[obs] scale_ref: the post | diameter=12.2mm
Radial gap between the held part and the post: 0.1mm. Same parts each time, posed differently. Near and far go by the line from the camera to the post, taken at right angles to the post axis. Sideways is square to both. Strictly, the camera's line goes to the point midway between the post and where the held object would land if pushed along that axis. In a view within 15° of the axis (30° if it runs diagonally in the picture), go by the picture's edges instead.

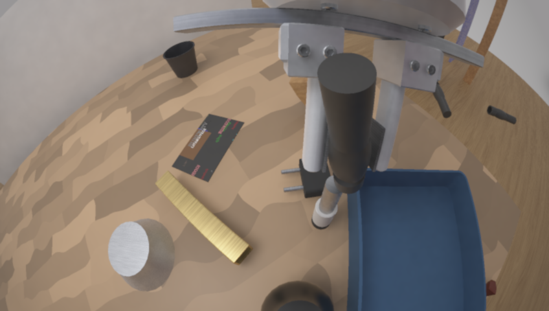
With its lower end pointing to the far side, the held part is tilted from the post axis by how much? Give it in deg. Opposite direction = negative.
13.1
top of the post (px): [335, 184]

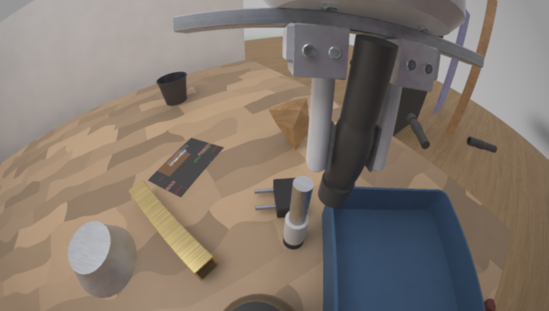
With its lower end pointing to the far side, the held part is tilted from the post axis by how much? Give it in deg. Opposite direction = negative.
1.9
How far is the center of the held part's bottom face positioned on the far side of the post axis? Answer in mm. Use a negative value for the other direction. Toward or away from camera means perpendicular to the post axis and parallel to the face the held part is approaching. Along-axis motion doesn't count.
-7
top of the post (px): [303, 183]

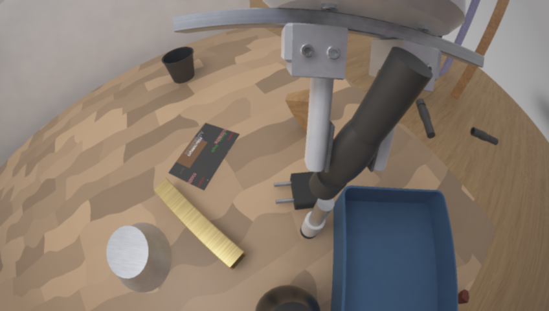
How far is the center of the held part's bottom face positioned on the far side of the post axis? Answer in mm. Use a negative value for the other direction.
-7
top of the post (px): [325, 202]

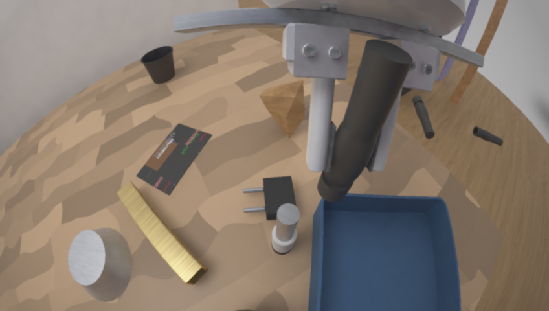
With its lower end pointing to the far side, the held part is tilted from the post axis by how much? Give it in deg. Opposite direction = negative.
0.0
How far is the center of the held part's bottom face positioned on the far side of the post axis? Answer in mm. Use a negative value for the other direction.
21
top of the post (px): [288, 213]

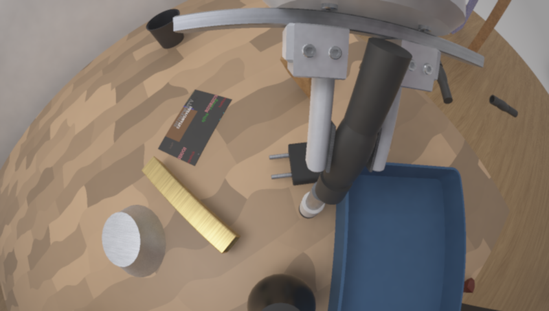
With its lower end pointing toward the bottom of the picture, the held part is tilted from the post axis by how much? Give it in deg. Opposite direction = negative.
18.4
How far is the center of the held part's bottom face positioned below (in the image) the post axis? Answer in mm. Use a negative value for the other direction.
2
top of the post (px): [322, 190]

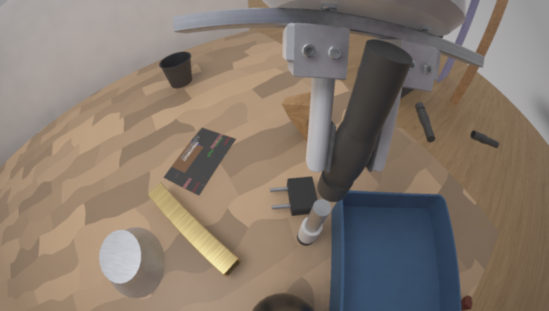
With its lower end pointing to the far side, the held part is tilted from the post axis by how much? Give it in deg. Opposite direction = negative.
0.0
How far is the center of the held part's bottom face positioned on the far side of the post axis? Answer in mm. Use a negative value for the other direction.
0
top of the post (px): [322, 207]

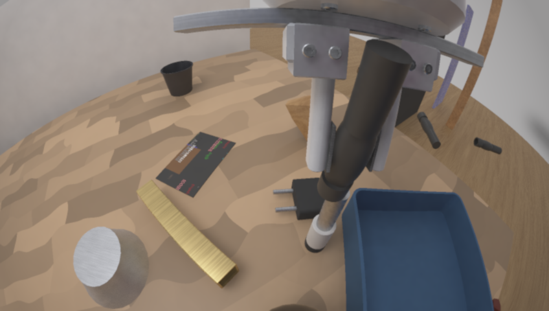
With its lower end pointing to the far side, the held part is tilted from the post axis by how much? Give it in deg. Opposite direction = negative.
8.5
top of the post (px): [339, 191]

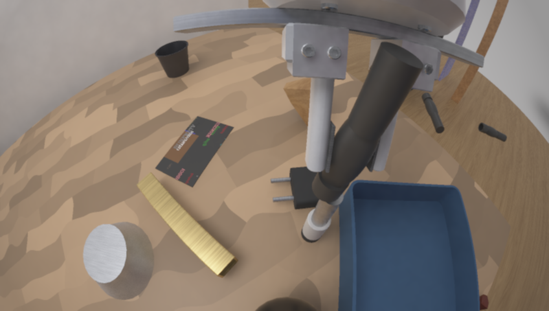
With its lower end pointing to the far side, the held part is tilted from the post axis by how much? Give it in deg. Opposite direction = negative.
-3.1
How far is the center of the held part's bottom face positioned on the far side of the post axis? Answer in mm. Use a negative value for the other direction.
0
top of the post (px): [333, 195]
